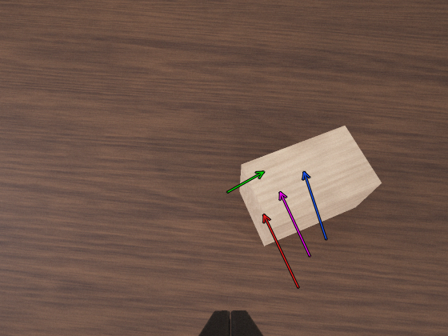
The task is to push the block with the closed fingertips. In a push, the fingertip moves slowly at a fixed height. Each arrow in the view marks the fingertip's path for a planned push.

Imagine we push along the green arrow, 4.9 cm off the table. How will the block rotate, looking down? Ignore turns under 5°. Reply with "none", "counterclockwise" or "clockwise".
clockwise

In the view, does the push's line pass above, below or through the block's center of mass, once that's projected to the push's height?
Above it

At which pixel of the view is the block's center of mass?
(303, 187)

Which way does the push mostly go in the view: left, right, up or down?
right

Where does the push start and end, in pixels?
From (227, 192) to (263, 172)
